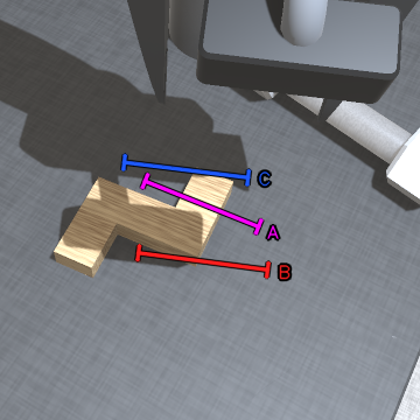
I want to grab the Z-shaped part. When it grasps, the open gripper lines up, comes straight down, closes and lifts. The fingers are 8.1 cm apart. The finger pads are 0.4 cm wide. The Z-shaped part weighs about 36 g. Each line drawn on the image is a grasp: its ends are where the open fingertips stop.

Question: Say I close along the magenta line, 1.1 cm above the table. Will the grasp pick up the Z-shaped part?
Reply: Yes
